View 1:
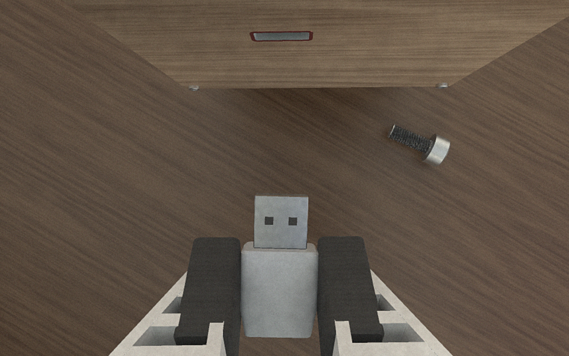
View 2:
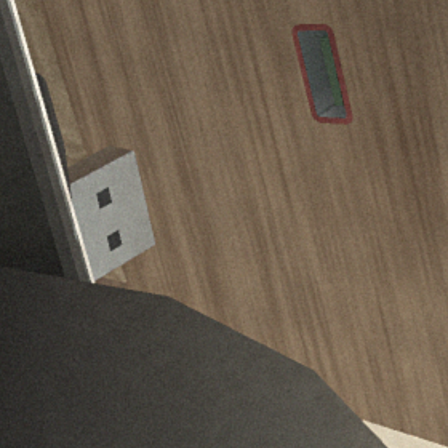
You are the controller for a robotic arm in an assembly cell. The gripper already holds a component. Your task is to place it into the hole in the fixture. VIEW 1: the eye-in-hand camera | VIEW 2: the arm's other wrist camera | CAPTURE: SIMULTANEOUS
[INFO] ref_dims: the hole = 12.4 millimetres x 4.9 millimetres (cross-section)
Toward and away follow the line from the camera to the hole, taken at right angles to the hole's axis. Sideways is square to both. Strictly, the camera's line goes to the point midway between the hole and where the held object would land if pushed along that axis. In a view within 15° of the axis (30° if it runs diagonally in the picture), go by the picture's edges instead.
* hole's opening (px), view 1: [281, 36]
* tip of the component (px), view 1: [281, 194]
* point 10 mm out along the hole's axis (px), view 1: [281, 80]
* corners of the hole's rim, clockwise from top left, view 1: [253, 32], [309, 32], [308, 39], [255, 40]
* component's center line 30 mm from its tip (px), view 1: [277, 324]
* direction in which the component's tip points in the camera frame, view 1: [0.03, -1.00, -0.05]
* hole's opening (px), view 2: [322, 74]
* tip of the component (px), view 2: [133, 194]
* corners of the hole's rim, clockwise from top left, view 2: [296, 30], [327, 30], [347, 118], [317, 116]
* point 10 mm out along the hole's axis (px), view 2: [274, 105]
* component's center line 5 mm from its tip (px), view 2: [101, 212]
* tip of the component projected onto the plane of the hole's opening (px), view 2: [321, 74]
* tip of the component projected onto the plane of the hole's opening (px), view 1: [281, 36]
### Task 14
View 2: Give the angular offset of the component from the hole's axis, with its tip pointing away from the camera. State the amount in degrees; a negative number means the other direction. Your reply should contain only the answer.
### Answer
-1
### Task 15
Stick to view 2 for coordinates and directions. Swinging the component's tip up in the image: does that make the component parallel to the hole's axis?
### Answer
yes
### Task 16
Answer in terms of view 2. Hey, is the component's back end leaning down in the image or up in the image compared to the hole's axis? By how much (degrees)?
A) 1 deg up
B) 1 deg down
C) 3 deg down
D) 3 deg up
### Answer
D
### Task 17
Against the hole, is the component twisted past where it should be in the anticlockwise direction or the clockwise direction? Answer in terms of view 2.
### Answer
clockwise
